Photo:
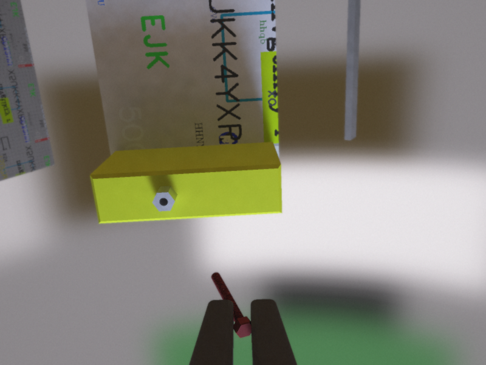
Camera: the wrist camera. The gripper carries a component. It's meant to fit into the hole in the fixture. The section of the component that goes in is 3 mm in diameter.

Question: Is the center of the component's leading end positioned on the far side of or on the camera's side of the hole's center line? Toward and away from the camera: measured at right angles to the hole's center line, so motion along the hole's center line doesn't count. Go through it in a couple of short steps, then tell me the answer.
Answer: Tip at [215, 275], hole at [163, 201]
Gap along the axis ≈ 39.5 mm
Pushed straight in, it lands at [219, 224]
Its miss has a component of 8.4 px away from the camera
Scale that way ≈ 2.29 px/mm
Offset = 8.4 / 2.29 = 3.7 mm
Final answer: far side
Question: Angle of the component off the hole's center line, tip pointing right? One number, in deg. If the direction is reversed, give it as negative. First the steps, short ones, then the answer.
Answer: Tip at [215, 275]
20 mm back along its center line: [236, 314]
If it were straight, that would be at [212, 315]
The difference has a component of 24.2 px right
At about 3.62 px/mm, that's 24.2 / 3.62 = 6.7 mm
Its rear end leans asin(6.7 / 20) = 20° that way, so its tip points left
Final answer: -20
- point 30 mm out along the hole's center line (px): [148, 235]
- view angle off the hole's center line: 23 degrees
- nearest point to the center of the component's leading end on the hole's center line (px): [142, 248]
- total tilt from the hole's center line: 20 degrees
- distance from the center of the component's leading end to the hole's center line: 24.3 mm
